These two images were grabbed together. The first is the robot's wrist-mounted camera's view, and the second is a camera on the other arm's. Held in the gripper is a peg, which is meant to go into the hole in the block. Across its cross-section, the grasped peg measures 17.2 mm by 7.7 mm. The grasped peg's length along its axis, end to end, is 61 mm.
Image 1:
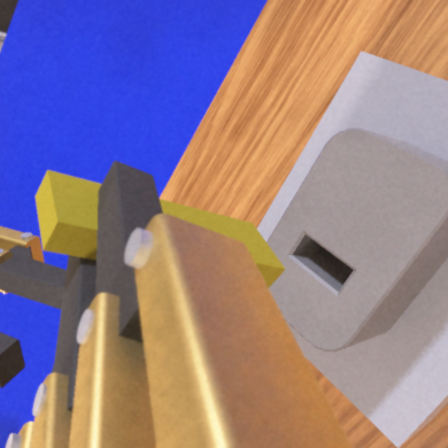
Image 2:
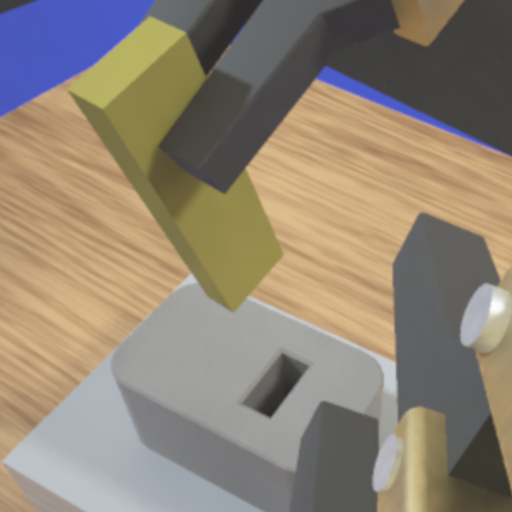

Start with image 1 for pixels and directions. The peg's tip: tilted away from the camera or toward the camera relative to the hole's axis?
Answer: Toward

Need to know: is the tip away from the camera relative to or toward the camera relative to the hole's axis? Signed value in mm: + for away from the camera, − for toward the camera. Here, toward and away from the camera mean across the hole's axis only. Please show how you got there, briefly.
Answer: Image 1: tip at [259, 255], hole at [319, 262]
Image 2: tip at [246, 275], hole at [276, 382]
Let g be the gap along the axis, d the offset away from image 1's camera, and s the offset downward in image 1
s ≈ -3.6 mm
In image 1 it looks 14.1 mm out along the axis: 0.46 g + 0.89 d + 0.02 s = 14.1
In image 2 it looks 23.8 mm out along the axis: 0.57 g - 0.82 d + 0.07 s = 23.8
Solving: g = 37.3 mm, d = -3.4 mm
Answer: -3.4

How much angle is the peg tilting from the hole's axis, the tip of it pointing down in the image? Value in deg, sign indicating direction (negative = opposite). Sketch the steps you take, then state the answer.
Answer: Tip at [259, 255]
50 mm back along its center line: [91, 218]
If it were straight, that would be at [111, 266]
The difference has a component of 52.6 px up in the image
At about 4.89 px/mm, that's 52.6 / 4.89 = 10.8 mm
Its back end leans asin(10.8 / 50) = 12° that way, so its tip points down in the image
Answer: 12

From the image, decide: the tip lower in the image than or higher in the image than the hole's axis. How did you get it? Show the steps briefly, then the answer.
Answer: Tip at [259, 255], hole at [319, 262]
Gap along the axis ≈ 37.3 mm
Pushed straight in, it lands at [327, 249]
Its miss has a component of 11.7 px up in the image
Scale that way ≈ 3.22 px/mm
Offset = 11.7 / 3.22 = 3.6 mm
Answer: Higher

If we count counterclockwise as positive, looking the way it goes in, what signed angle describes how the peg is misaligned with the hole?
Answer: -8°

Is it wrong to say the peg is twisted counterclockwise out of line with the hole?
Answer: Yes
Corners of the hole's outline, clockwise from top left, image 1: [304, 234], [352, 270], [336, 292], [290, 255]
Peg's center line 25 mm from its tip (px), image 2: [208, 207]
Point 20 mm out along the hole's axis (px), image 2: [270, 333]
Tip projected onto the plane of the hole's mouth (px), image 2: [260, 374]

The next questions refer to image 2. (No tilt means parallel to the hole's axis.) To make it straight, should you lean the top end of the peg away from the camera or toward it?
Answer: away

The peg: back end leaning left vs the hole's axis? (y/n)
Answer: Yes

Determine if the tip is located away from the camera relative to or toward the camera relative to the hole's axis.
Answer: Away
